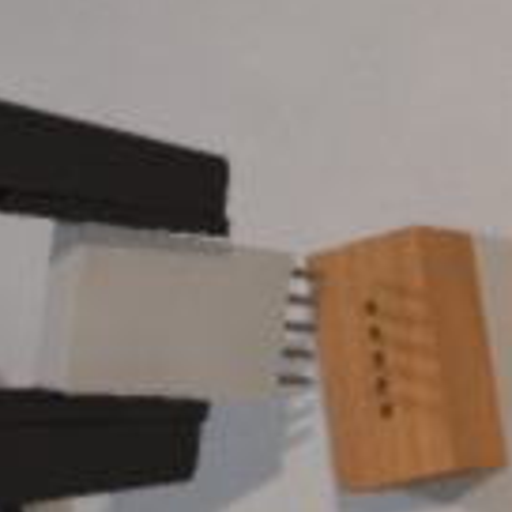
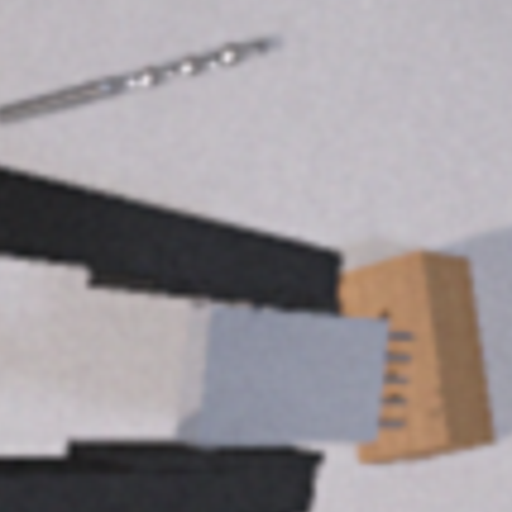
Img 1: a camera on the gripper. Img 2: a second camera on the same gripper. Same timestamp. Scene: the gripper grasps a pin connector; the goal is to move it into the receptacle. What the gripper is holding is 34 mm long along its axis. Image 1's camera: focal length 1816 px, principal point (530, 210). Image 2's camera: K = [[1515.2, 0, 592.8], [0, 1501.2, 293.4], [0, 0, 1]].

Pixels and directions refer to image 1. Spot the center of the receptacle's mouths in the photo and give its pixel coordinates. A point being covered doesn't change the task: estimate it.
(377, 359)
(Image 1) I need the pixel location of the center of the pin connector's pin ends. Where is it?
(313, 328)
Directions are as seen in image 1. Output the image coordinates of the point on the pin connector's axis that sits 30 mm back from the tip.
(92, 307)
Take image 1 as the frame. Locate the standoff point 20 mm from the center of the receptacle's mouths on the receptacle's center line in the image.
(245, 355)
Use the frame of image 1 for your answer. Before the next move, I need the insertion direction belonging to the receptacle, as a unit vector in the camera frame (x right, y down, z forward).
[0.50, 0.09, 0.86]
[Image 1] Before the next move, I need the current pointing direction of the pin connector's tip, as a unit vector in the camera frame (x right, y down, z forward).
[0.50, 0.11, 0.86]
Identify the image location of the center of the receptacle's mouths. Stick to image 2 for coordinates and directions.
(389, 356)
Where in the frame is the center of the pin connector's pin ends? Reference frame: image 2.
(406, 380)
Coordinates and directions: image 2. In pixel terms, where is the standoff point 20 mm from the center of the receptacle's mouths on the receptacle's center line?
(274, 347)
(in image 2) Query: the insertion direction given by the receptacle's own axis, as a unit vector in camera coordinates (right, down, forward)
[0.51, 0.09, 0.86]
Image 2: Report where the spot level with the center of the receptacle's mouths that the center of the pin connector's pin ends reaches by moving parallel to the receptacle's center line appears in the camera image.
(423, 381)
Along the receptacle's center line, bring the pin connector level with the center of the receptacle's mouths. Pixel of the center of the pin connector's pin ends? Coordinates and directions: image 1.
(333, 329)
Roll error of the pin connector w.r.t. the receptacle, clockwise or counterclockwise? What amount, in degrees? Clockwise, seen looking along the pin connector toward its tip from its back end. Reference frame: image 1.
clockwise, 18°
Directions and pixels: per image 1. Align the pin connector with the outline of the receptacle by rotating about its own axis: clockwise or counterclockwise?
counterclockwise
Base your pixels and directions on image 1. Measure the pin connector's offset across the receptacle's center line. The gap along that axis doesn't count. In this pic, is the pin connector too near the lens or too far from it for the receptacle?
Too far
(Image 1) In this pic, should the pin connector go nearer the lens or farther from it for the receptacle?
Nearer
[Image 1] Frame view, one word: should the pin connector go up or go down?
down
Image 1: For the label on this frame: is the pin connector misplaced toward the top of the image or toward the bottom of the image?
Top
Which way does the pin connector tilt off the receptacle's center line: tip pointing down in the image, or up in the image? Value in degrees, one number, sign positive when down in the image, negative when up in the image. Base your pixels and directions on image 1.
1
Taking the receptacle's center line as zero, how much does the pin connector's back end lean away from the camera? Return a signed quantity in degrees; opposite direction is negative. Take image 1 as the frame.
1
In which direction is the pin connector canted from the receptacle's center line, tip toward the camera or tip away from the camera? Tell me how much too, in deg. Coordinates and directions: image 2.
away, 1°
